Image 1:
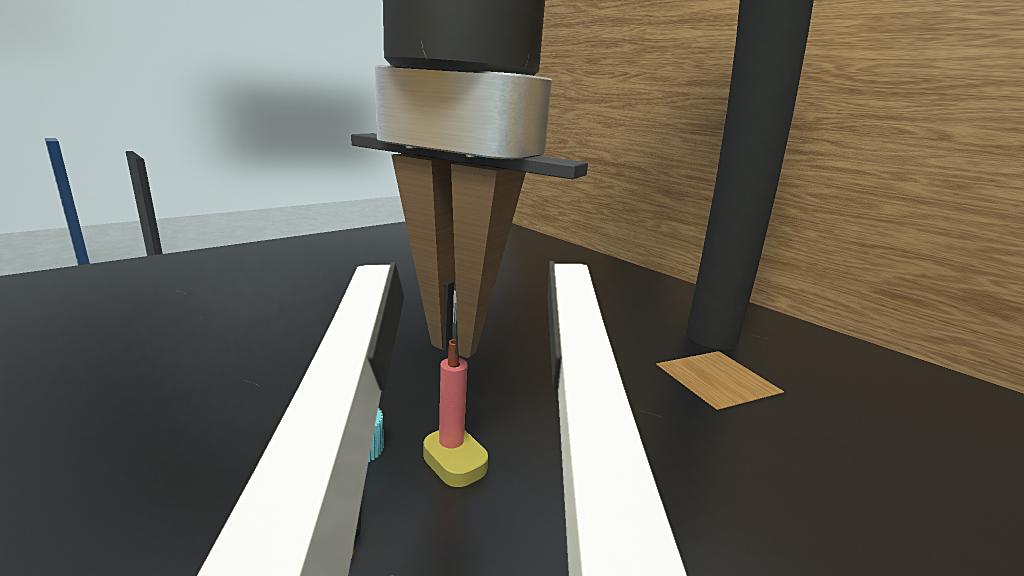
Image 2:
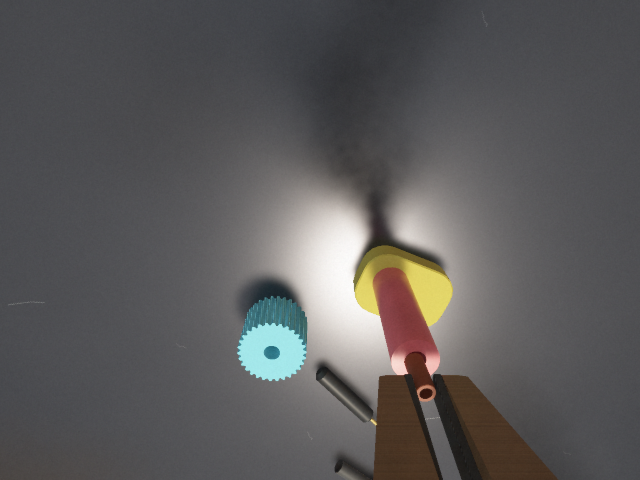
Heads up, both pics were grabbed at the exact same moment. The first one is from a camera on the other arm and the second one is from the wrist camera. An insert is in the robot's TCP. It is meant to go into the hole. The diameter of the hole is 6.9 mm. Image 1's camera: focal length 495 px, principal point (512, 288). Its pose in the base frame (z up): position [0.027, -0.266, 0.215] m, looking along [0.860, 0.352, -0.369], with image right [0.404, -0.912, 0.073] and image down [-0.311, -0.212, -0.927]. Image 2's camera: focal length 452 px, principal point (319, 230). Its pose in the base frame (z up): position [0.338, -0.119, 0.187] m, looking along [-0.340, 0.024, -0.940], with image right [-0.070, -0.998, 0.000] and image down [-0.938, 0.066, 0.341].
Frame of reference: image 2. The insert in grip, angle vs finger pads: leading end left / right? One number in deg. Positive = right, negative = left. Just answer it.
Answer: -3

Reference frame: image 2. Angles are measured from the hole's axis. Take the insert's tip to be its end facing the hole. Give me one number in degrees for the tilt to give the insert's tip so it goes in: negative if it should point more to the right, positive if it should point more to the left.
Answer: -2°

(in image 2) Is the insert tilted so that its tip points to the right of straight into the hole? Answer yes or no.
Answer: no

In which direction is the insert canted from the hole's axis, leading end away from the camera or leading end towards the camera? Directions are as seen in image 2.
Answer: Towards

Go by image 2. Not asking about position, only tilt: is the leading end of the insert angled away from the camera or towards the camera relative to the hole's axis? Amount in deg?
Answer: Towards, 3°
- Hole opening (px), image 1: (454, 364)
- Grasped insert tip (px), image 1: (453, 363)
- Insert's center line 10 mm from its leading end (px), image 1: (454, 348)
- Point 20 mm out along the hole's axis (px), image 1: (455, 333)
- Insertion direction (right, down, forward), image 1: [-0.07, 0.93, 0.37]
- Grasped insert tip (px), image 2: (413, 361)
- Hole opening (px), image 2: (415, 360)
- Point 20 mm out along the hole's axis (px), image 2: (430, 404)
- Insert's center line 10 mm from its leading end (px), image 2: (421, 382)
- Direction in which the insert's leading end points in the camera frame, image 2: [-0.05, -0.37, 0.93]
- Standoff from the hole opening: 0 mm
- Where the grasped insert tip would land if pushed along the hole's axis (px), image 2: (413, 360)
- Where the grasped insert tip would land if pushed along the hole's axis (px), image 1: (453, 363)
